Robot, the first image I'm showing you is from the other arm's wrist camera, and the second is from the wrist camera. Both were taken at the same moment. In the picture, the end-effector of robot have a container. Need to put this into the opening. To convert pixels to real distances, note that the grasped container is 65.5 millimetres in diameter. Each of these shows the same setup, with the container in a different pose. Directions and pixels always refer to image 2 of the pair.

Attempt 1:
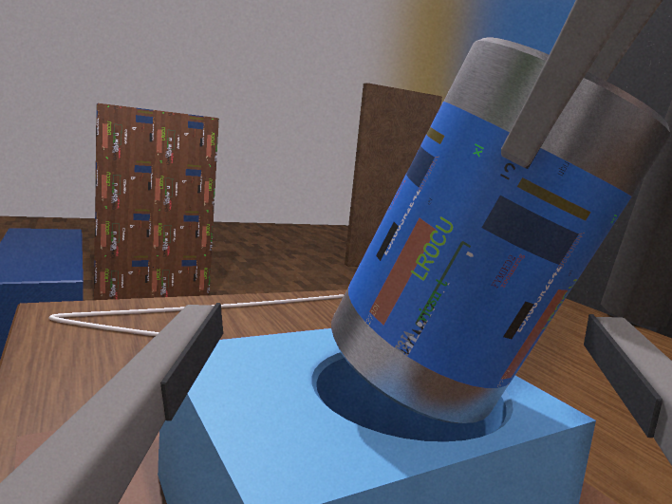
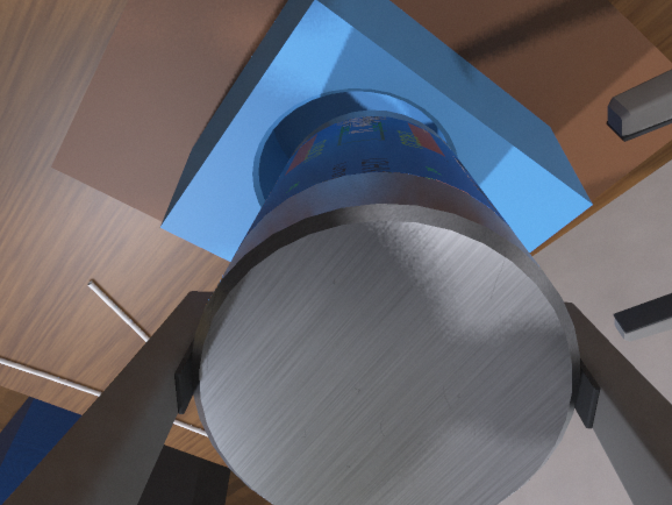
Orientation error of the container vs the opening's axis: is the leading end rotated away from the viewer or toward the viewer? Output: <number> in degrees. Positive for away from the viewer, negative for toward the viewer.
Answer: 21
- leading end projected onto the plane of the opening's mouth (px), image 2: [371, 184]
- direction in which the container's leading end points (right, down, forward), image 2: [0.03, -0.33, 0.94]

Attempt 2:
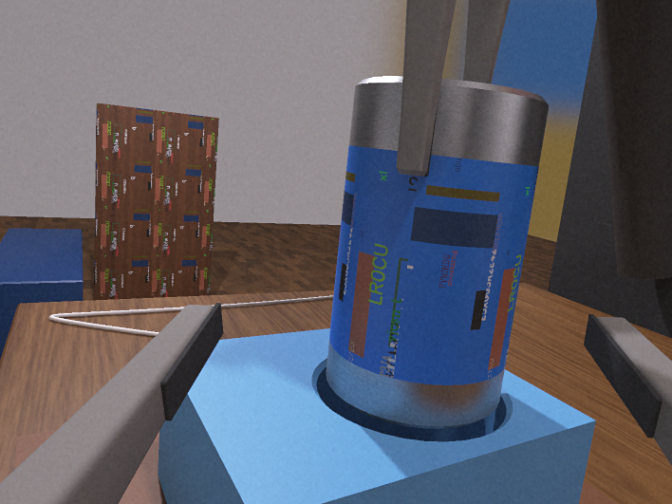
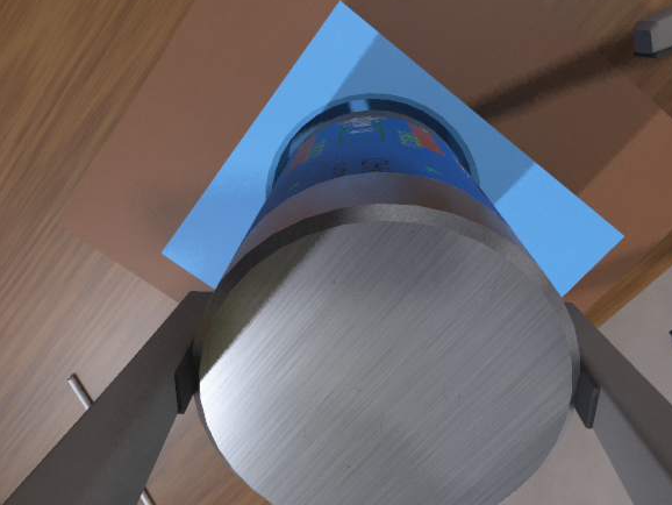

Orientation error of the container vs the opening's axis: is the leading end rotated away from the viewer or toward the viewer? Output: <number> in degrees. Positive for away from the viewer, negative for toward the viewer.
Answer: 0
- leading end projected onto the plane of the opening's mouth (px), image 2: [372, 203]
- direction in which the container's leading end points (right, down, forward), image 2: [0.03, -0.33, 0.94]

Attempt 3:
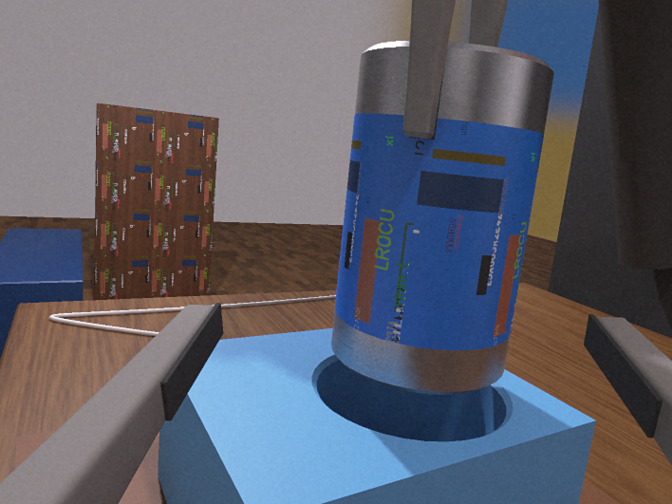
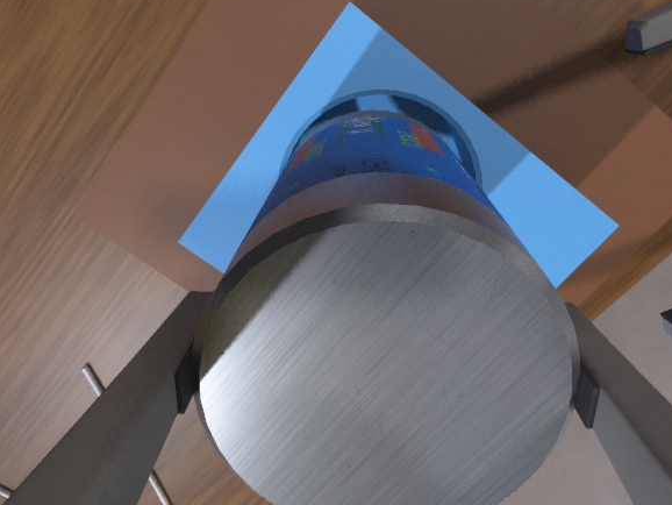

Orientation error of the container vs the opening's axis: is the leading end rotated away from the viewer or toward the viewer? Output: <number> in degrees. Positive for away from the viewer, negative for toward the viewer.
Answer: 0
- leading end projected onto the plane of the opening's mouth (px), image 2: [371, 194]
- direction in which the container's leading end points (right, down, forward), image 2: [0.03, -0.33, 0.94]

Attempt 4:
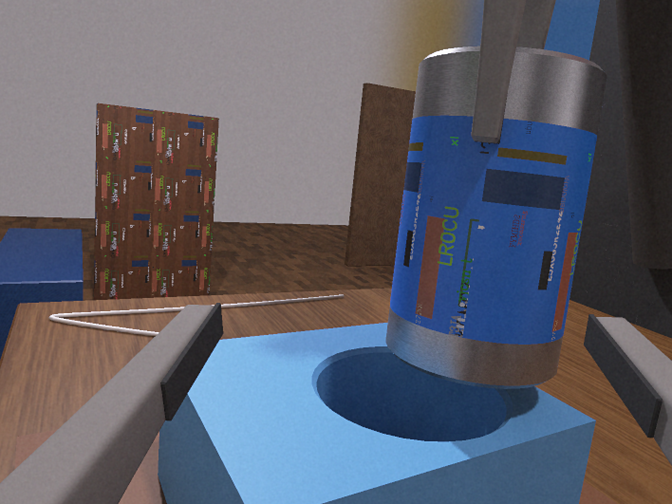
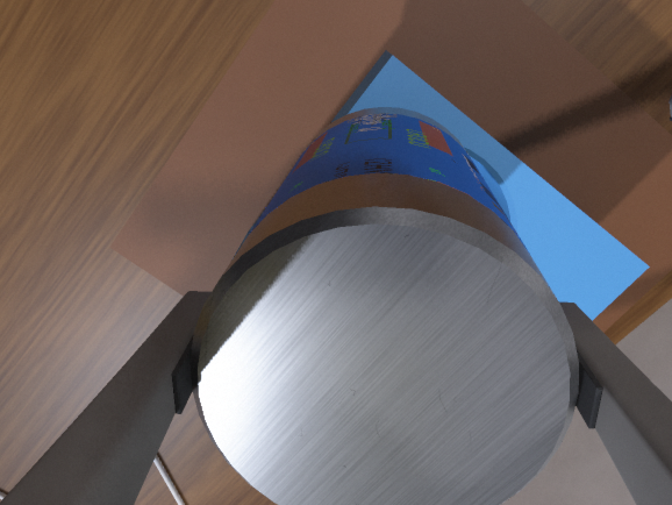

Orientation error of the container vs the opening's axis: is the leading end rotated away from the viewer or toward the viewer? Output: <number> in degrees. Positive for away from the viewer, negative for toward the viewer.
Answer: 0
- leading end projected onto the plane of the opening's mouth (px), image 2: [382, 191]
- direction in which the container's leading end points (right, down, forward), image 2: [0.08, -0.35, 0.94]

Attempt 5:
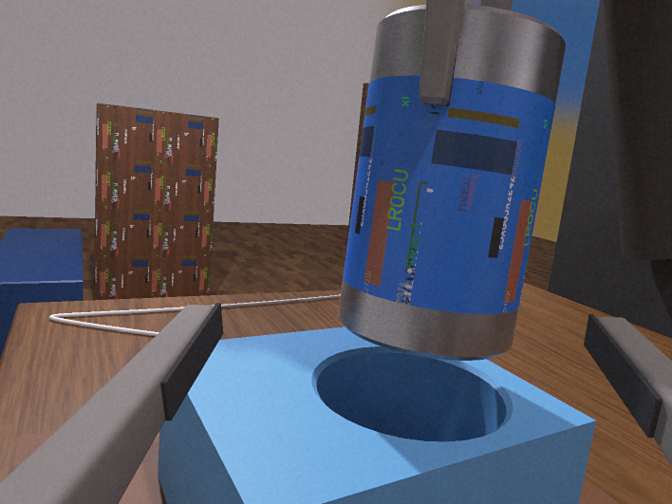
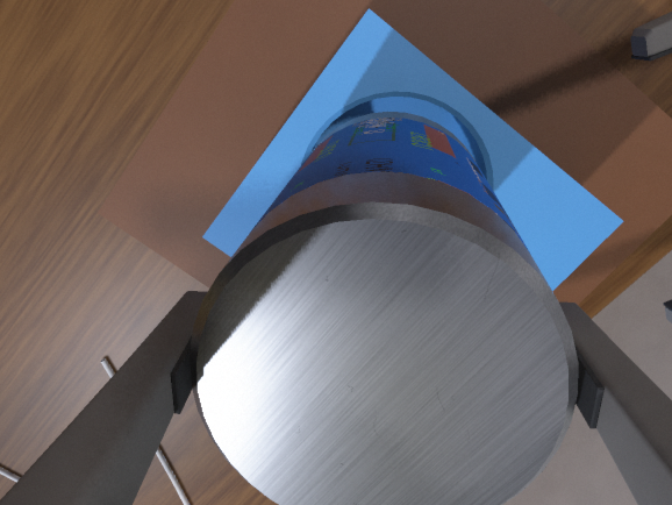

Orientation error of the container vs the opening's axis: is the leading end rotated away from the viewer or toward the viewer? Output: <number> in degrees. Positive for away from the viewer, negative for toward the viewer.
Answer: 1
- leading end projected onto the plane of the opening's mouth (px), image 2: [386, 188]
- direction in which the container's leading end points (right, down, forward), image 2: [0.10, -0.33, 0.94]

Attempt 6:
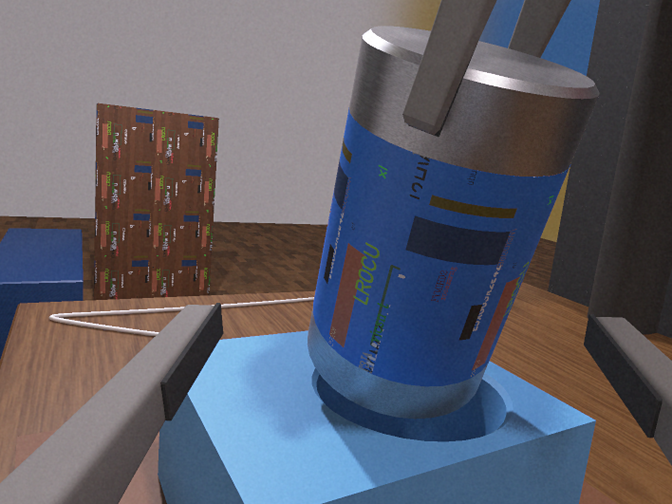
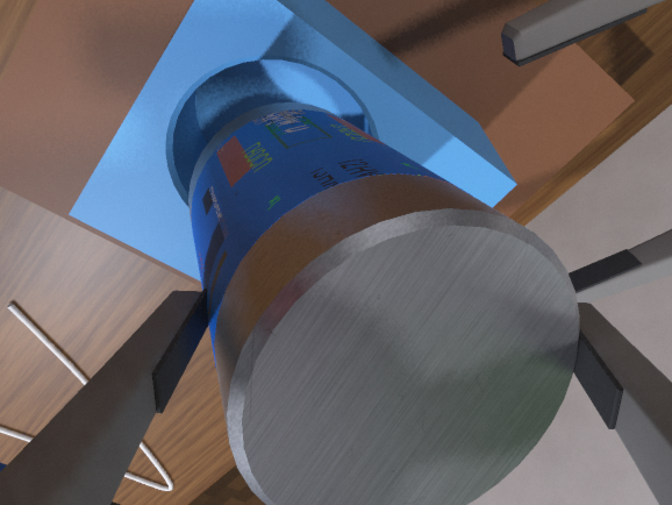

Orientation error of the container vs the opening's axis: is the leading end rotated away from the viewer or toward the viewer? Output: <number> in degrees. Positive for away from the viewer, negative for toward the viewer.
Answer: 14
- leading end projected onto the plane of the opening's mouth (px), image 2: [288, 179]
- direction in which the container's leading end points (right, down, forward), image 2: [-0.31, -0.35, 0.88]
